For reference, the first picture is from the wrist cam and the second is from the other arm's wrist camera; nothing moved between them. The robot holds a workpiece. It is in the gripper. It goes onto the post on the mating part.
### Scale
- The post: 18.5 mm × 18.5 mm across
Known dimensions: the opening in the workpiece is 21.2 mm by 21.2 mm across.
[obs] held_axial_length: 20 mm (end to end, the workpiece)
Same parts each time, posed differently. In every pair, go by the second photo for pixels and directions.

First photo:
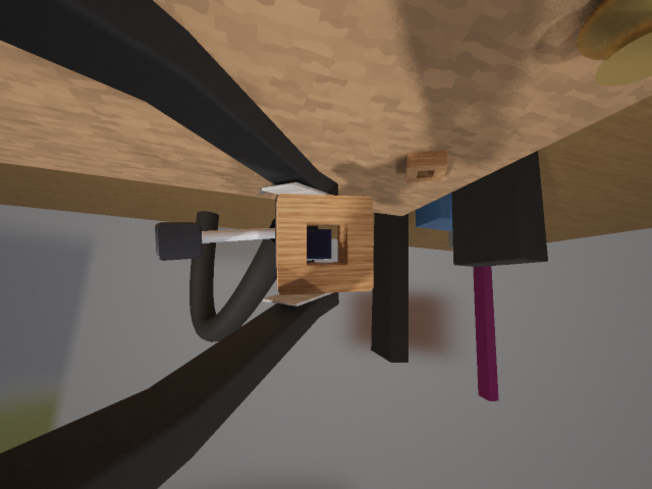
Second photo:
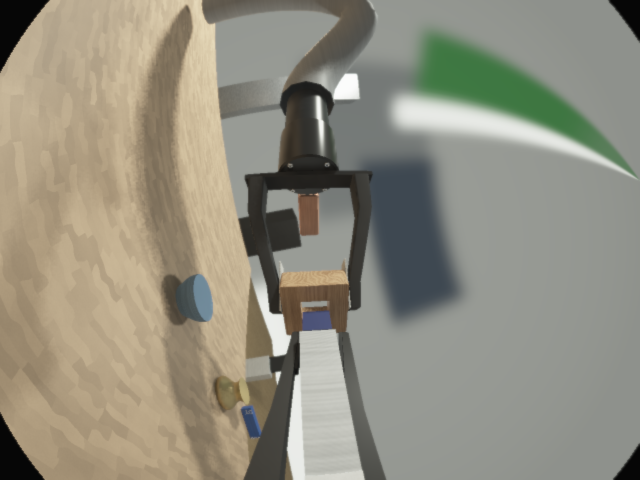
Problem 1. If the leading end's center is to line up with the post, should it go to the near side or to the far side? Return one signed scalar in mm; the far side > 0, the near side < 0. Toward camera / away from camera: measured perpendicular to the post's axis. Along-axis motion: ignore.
0
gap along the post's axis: 7 mm

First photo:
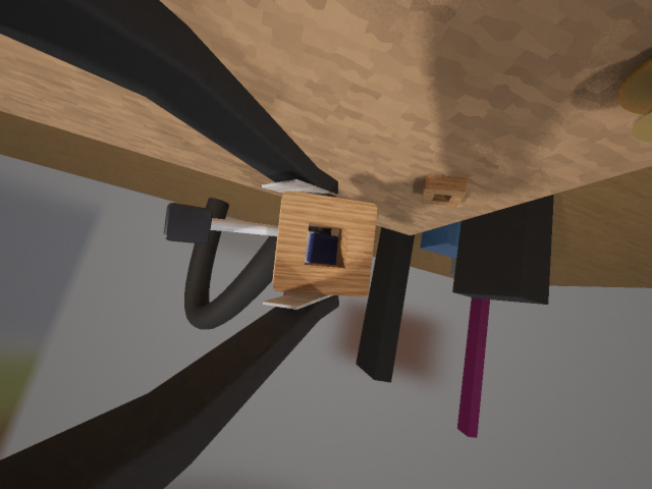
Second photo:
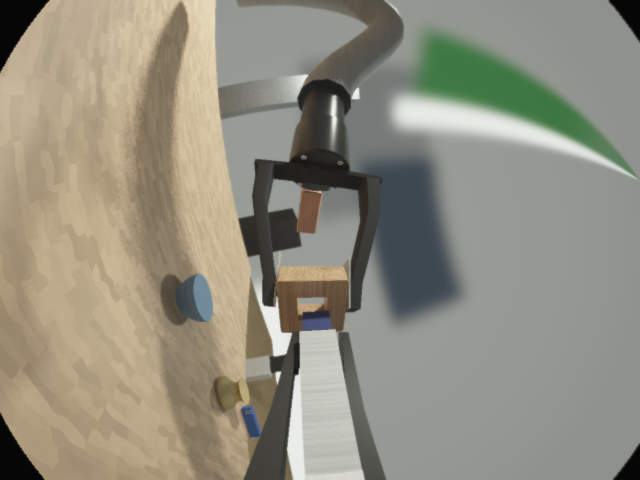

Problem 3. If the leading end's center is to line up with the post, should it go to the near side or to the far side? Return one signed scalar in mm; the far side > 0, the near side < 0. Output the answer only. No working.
+6
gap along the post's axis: 4 mm

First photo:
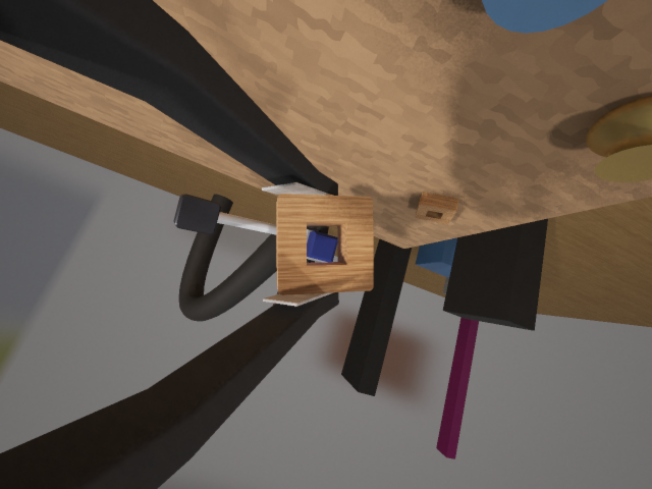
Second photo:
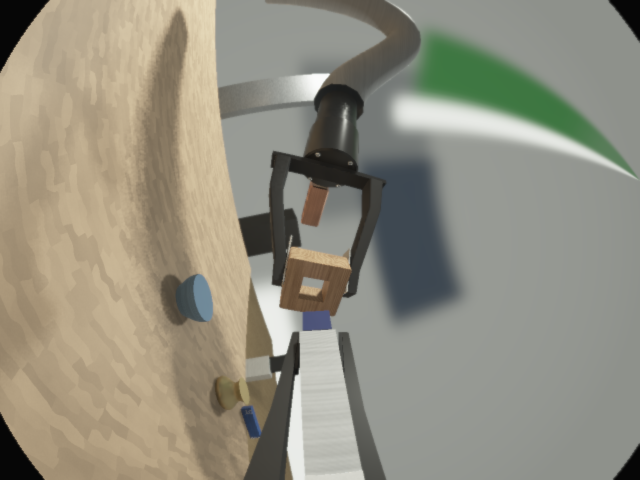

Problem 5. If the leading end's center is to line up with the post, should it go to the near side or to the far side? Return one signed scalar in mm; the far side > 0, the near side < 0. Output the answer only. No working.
+8
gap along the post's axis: 25 mm
